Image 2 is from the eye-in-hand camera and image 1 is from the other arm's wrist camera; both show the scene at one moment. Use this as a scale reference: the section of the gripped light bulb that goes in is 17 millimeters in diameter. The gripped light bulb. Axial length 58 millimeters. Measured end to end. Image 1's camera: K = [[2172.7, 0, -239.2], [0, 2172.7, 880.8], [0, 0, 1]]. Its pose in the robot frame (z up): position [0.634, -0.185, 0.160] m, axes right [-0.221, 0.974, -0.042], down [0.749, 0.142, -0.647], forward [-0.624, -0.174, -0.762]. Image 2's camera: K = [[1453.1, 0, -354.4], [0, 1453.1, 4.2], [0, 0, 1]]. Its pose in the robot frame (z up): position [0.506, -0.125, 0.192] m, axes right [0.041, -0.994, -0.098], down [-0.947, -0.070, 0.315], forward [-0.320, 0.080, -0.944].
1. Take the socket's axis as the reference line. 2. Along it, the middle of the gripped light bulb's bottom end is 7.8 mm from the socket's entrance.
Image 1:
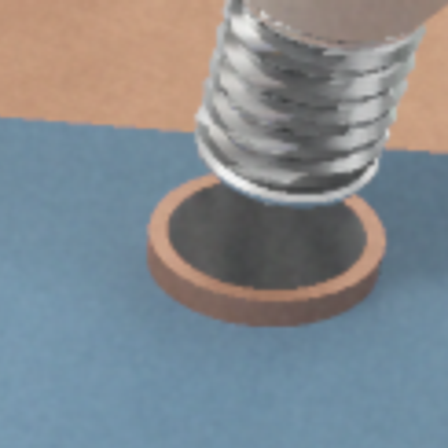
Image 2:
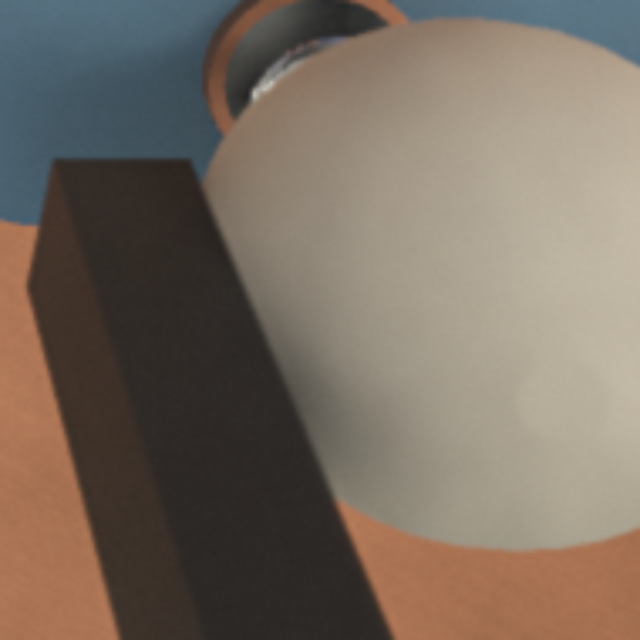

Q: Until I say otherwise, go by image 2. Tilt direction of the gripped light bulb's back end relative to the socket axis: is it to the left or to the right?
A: left
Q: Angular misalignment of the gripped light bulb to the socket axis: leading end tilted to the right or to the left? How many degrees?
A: right, 6.3°
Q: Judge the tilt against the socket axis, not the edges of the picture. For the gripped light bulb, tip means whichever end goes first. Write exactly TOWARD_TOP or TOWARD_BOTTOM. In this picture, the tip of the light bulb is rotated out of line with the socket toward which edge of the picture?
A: TOWARD_BOTTOM
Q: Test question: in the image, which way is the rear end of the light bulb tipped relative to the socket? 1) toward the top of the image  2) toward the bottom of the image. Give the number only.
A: 1
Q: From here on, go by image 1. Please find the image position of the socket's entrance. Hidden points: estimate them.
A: [266, 232]
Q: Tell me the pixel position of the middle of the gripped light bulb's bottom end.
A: [284, 152]
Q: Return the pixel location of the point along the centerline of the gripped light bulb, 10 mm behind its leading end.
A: [313, 54]
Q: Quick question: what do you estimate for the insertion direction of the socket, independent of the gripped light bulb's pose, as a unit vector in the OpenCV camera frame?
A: [0.04, 0.65, 0.76]
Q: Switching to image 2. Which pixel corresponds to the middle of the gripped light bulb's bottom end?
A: [335, 115]
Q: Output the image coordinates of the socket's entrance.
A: [315, 80]
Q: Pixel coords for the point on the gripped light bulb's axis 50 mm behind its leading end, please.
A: [517, 342]
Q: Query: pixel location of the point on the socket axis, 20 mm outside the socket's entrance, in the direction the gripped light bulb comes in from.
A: [388, 159]
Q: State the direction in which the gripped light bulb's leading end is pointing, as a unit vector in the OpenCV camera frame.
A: [0.21, -0.23, 0.95]
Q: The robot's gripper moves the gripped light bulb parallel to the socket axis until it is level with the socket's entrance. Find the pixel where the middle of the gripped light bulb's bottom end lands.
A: [309, 86]
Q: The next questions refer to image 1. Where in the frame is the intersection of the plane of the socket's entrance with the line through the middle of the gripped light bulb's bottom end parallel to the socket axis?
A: [272, 228]
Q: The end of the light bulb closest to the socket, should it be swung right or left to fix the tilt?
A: It should be swung right.
